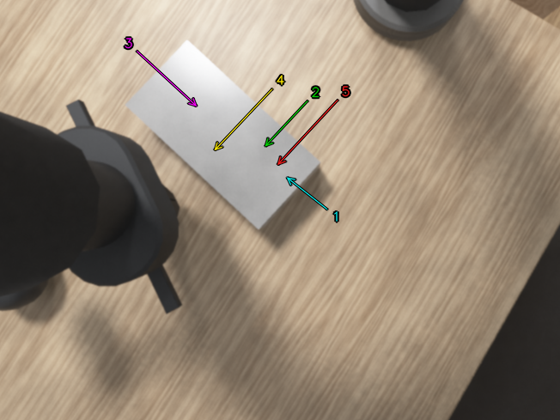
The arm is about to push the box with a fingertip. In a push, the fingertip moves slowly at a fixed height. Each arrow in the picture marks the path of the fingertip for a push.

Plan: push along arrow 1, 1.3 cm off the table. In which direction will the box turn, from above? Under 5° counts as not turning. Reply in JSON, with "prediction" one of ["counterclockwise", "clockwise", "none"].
{"prediction": "none"}
